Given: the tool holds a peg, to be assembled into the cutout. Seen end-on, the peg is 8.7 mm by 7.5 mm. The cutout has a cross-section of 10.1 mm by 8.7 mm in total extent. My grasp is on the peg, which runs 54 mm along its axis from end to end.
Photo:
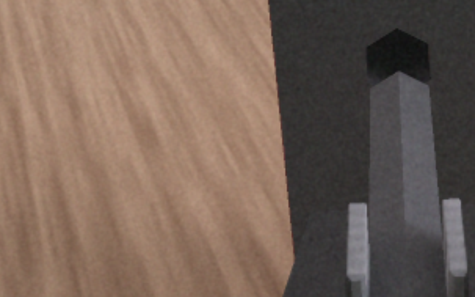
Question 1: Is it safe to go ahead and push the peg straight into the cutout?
Yes. It's lined up and straight, so push it straight in.
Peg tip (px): [400, 102]
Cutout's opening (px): [398, 63]
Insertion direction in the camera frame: [0.00, -0.59, 0.81]
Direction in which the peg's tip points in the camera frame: [0.00, -0.59, 0.81]
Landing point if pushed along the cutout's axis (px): [398, 63]
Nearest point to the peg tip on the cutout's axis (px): [400, 102]
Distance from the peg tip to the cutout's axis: 0.0000 m
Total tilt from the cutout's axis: 0.2°
